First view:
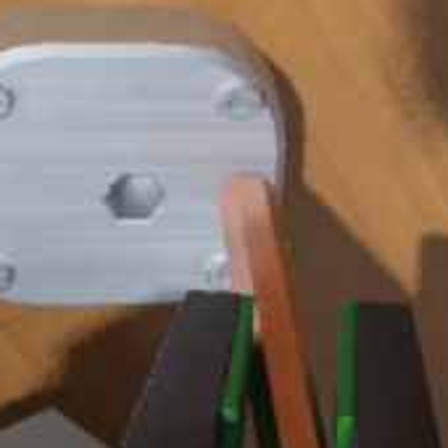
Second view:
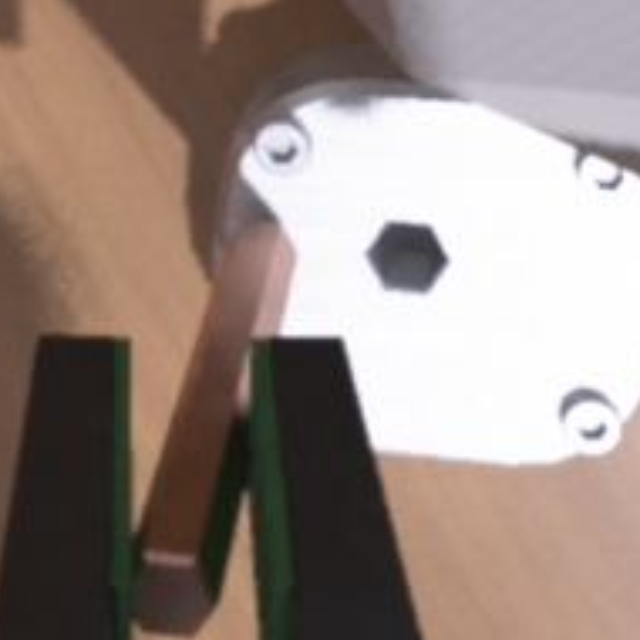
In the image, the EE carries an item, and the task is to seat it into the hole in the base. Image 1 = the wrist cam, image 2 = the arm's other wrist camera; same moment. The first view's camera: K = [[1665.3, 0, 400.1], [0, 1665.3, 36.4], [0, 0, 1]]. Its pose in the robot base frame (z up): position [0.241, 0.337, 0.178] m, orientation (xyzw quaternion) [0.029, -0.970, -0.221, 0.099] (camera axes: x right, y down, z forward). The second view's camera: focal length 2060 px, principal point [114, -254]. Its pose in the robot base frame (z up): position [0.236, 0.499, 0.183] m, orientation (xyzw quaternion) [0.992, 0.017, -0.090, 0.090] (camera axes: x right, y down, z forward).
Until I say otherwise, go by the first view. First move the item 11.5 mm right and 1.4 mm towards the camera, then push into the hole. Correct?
Not yet. That move goes the wrong way. Move the item 11.5 mm left and 1.4 mm towards the camera. Then push it straight in.
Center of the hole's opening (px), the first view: [135, 199]
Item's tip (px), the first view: [245, 195]
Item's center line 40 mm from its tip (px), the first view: [291, 439]
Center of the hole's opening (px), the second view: [407, 257]
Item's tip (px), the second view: [262, 249]
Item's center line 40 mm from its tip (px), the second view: [190, 516]
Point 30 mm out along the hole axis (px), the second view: [387, 448]
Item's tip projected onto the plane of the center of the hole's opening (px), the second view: [262, 248]
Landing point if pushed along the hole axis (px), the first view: [245, 195]
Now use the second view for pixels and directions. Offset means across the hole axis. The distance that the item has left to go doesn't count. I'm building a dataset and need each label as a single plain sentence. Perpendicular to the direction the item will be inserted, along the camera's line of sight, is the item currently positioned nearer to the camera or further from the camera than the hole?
It is positioned further from the camera.
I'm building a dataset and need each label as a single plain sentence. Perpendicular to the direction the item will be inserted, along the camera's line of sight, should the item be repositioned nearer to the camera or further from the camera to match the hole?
It should be repositioned nearer to the camera.
